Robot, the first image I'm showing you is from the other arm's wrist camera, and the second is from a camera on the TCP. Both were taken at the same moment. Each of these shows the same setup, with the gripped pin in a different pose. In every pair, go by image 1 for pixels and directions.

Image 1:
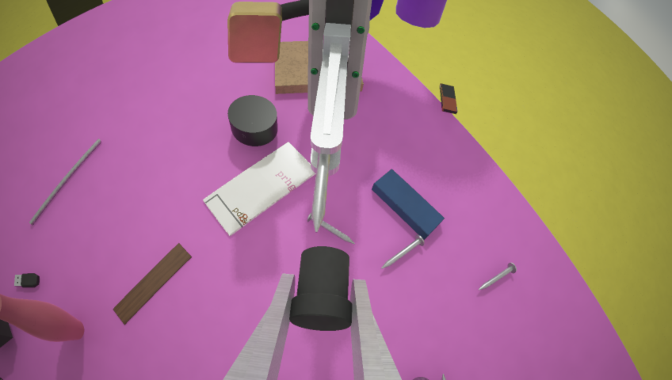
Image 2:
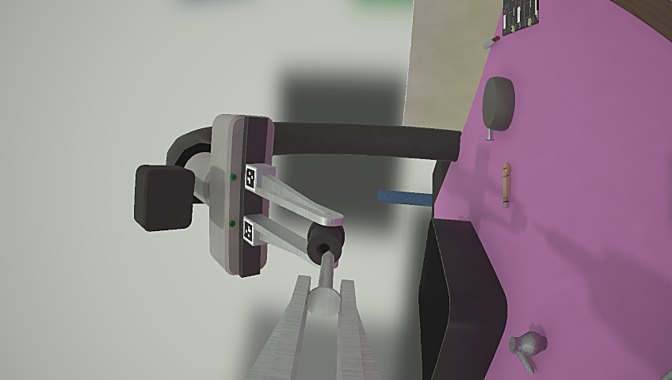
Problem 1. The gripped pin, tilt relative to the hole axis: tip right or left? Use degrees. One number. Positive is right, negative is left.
0
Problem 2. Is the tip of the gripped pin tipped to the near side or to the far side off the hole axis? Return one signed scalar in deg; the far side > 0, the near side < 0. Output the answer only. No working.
0
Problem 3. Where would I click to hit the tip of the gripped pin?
[316, 232]

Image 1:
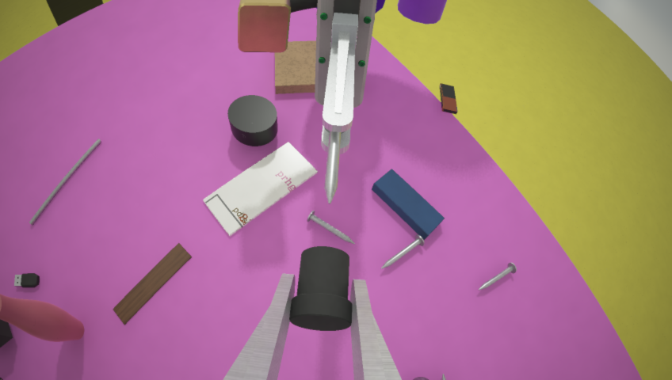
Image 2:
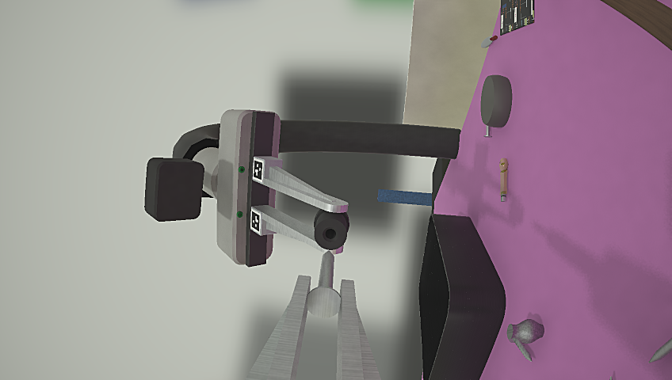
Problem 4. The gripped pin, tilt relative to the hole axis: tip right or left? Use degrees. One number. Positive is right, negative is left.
0
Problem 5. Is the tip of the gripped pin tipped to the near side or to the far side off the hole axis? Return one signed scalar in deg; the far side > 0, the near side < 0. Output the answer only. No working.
0
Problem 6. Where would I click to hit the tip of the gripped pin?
[329, 203]

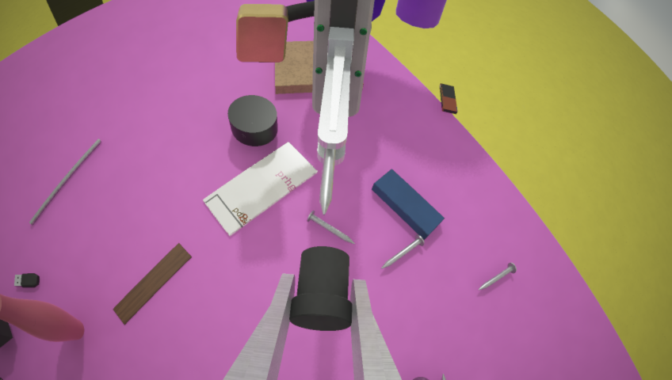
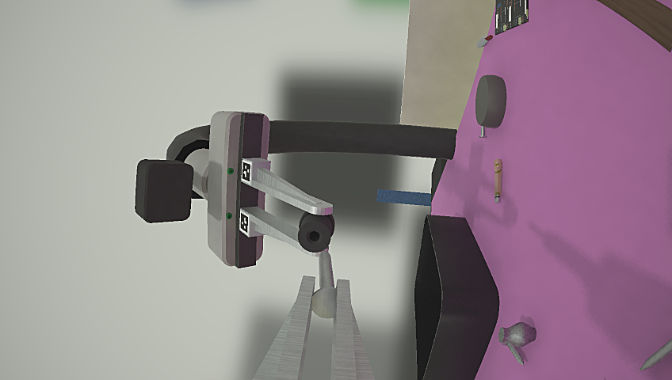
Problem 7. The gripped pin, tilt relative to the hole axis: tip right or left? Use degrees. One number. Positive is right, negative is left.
0
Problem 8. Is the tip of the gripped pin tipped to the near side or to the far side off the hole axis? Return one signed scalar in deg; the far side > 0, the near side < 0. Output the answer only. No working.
-5
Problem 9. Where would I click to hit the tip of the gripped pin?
[323, 214]
